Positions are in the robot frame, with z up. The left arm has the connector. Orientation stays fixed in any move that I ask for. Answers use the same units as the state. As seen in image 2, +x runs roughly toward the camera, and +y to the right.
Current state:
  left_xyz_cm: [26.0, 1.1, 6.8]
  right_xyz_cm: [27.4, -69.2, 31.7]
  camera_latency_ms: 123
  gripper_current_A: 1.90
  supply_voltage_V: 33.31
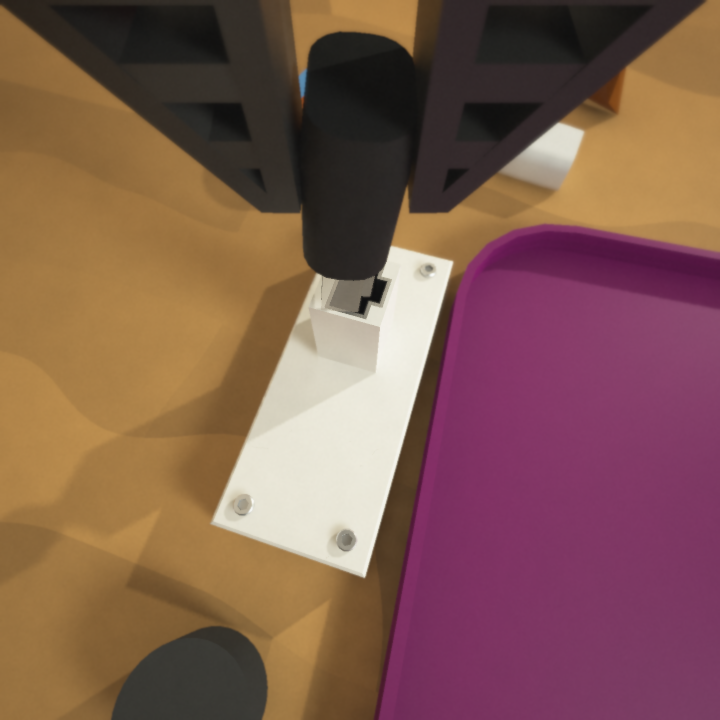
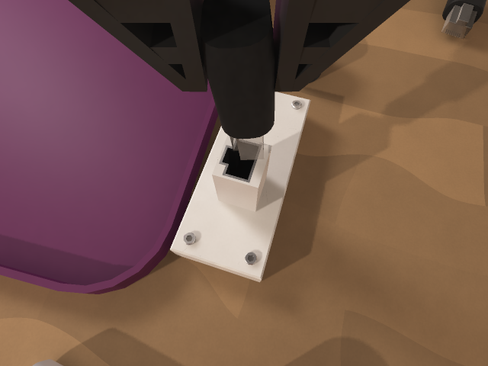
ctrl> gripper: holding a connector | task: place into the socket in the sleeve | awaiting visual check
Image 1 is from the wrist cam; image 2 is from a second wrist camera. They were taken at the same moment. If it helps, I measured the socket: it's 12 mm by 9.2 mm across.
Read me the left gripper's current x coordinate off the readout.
26.0
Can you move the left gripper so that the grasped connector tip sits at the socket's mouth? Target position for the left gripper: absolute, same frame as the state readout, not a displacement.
[26.3, 0.8, 6.3]
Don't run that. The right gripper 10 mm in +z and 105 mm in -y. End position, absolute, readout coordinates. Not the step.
[27.4, -79.7, 32.7]
